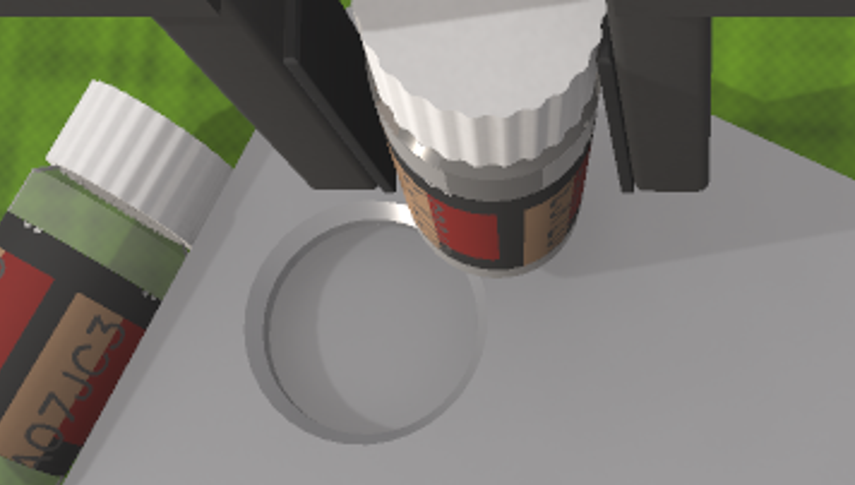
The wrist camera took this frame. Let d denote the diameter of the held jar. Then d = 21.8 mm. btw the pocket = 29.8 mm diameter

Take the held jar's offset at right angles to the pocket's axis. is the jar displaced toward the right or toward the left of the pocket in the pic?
toward the right
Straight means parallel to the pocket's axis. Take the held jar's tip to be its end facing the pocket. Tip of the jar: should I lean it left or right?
Right.
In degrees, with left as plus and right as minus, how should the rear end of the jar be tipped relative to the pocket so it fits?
+12°
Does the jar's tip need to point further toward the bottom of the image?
Yes
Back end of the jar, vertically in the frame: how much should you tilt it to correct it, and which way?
6°, up
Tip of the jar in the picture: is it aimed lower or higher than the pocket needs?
higher
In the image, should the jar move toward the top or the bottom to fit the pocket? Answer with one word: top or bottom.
bottom
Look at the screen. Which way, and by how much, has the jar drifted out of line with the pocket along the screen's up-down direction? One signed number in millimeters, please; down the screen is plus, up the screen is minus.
-14.2 mm
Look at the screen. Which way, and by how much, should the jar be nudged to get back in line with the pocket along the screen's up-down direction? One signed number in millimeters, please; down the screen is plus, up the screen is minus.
+14.2 mm
